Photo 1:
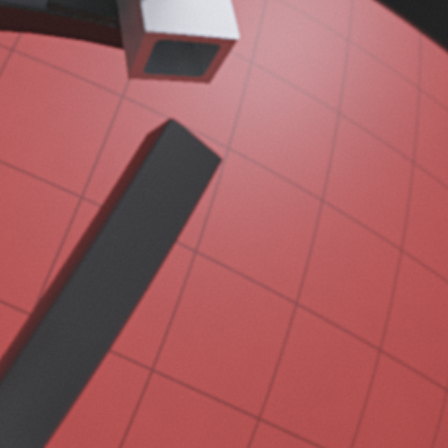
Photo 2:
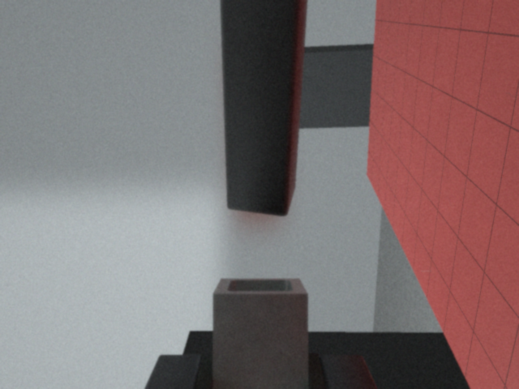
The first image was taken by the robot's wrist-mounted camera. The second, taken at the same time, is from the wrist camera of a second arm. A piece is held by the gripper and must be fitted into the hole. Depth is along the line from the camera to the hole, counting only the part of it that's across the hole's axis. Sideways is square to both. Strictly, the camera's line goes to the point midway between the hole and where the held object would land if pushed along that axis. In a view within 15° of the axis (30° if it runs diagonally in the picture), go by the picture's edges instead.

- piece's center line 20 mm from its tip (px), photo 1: (109, 268)
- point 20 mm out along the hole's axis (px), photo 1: (199, 190)
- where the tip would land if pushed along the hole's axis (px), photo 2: (262, 287)
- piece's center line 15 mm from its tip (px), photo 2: (264, 101)
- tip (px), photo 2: (262, 196)
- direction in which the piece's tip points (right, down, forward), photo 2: [-0.01, 0.84, 0.54]
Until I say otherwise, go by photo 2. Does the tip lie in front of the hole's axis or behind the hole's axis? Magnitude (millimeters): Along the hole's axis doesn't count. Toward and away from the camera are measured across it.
1 mm in front
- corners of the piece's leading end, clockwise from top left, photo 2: (241, 178), (296, 185), (286, 217), (225, 208)
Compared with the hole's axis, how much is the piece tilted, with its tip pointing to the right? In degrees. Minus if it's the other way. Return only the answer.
-0.9
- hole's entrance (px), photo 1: (181, 59)
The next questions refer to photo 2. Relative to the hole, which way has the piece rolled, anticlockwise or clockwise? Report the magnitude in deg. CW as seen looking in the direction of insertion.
12.1° clockwise
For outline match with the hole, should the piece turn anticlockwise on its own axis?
yes
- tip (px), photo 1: (183, 146)
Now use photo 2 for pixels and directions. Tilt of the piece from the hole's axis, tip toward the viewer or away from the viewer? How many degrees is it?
34.0° away
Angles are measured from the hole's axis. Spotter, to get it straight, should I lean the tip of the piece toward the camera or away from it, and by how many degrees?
Toward the camera, 34.0°
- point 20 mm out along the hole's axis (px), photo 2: (259, 156)
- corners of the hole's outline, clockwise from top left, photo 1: (156, 38), (223, 44), (202, 77), (141, 73)
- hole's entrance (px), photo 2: (260, 285)
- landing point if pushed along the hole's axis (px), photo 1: (171, 59)
